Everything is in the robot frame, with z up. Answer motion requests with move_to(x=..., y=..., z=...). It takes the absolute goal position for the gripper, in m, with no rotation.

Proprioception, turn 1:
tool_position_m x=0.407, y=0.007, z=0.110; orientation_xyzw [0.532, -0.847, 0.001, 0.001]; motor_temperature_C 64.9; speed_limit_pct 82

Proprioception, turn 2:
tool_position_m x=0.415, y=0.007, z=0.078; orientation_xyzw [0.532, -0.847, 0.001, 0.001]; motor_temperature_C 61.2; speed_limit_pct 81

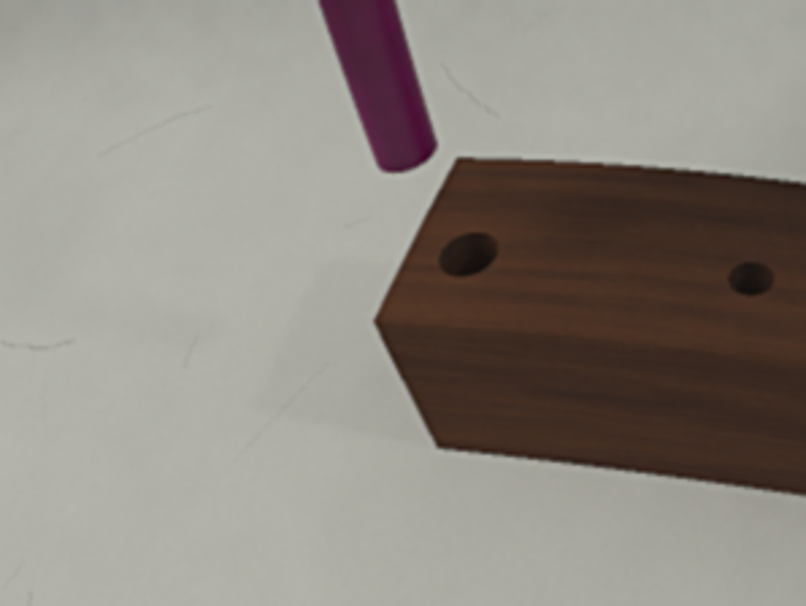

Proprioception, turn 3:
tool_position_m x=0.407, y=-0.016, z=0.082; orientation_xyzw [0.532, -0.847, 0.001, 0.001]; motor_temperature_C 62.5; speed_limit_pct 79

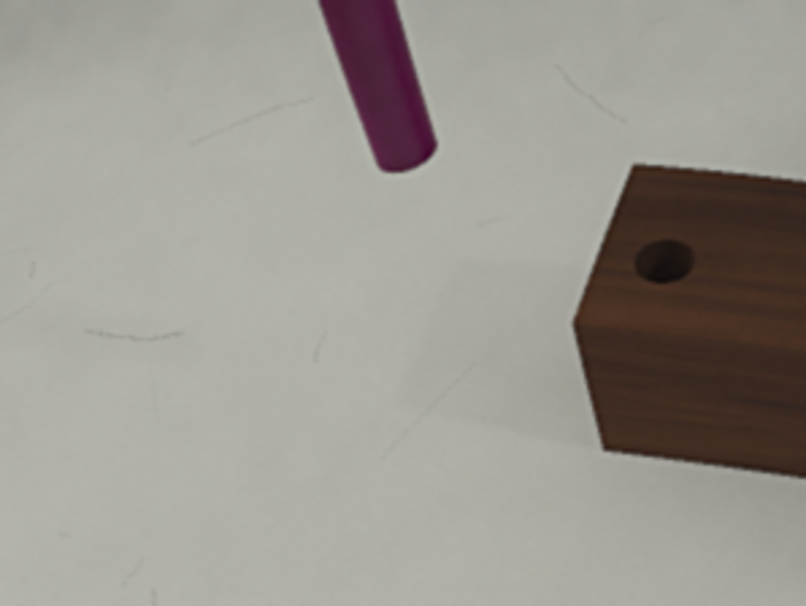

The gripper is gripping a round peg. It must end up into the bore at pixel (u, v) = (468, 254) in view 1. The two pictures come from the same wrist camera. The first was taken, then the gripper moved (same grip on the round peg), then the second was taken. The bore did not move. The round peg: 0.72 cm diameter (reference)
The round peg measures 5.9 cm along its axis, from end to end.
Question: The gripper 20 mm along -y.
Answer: move_to(x=0.407, y=-0.036, z=0.082)
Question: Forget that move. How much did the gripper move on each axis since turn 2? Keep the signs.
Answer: x=-0.008, y=-0.023, z=0.004
